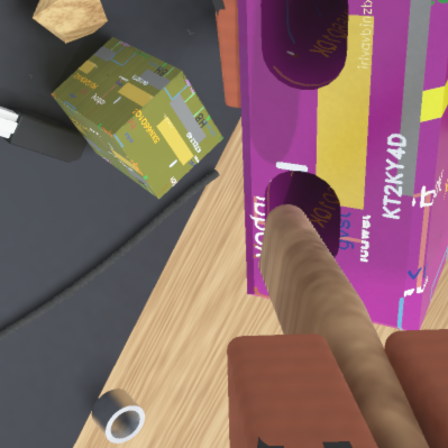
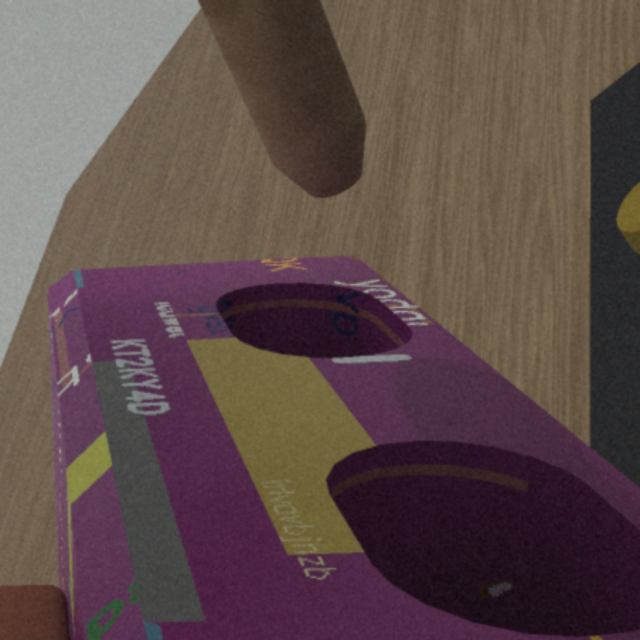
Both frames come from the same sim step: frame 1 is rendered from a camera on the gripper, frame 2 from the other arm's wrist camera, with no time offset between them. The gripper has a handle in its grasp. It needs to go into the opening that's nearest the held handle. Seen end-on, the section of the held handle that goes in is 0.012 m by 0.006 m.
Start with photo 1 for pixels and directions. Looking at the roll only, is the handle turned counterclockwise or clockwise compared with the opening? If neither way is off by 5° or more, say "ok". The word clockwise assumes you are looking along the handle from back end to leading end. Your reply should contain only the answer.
clockwise
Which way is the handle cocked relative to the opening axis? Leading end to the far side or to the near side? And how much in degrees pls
28° to the far side
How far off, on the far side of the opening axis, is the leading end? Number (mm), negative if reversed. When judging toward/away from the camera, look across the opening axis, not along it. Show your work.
Photo 1: leading end at (278, 236), opening at (301, 221)
Photo 2: leading end at (329, 165), opening at (308, 316)
Let g be the gap along the axis, d the offset away from photo 1's camera, and s the offset to the right in photo 1
s ≈ -1.6 mm
In photo 1 it looks 3.7 mm out along the axis: 0.6 g + 0.8 d + 0.01 s = 3.7
In photo 2 it looks 10.1 mm out along the axis: 0.95 g + 0.29 d + 0.06 s = 10.1
Solving: g = 12.1 mm, d = -4.4 mm
=> -4.4
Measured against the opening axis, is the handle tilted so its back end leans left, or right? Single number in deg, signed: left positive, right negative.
-16
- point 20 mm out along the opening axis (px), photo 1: (256, 290)
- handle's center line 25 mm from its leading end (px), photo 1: (309, 297)
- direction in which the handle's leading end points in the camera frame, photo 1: [0.07, -0.28, 0.96]
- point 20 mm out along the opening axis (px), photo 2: (326, 34)
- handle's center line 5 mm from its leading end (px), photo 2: (303, 104)
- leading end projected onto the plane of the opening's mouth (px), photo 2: (317, 336)
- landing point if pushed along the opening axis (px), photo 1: (305, 197)
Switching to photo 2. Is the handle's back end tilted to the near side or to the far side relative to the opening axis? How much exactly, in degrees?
25° to the near side
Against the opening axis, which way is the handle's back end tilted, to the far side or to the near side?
near side
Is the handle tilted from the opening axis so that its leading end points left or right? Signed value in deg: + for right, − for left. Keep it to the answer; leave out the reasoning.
21
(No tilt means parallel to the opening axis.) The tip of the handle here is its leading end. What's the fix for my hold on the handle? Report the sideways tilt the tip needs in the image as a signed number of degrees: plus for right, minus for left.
-21°
